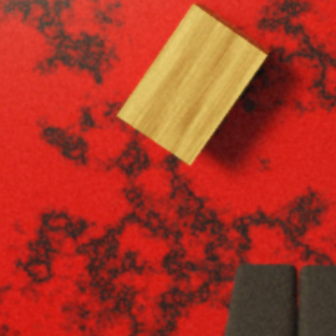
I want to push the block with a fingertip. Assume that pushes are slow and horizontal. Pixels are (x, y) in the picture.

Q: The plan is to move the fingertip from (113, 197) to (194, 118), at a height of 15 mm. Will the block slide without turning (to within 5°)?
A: No.
